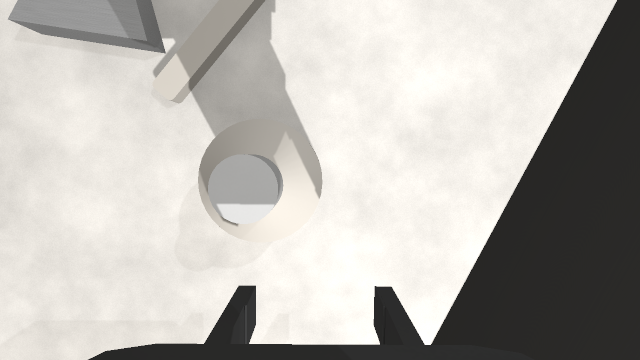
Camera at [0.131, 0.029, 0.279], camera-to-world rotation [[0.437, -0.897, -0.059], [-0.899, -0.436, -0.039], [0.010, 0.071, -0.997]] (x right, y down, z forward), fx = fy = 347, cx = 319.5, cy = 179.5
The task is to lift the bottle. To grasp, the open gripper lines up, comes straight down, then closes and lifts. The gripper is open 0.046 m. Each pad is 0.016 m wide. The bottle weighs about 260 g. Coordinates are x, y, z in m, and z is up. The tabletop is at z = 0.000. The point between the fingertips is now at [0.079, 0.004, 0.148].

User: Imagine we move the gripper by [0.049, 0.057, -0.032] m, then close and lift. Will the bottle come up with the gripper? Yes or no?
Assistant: No

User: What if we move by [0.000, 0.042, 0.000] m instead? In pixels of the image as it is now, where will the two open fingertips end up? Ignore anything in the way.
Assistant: [156, 258] and [275, 259]

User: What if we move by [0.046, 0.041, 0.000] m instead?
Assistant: [210, 151] and [331, 153]

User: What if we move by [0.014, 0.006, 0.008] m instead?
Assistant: [253, 272] and [379, 273]

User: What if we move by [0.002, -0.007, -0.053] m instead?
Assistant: [287, 264] and [371, 264]

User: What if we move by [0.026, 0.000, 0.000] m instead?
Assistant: [285, 244] and [404, 245]
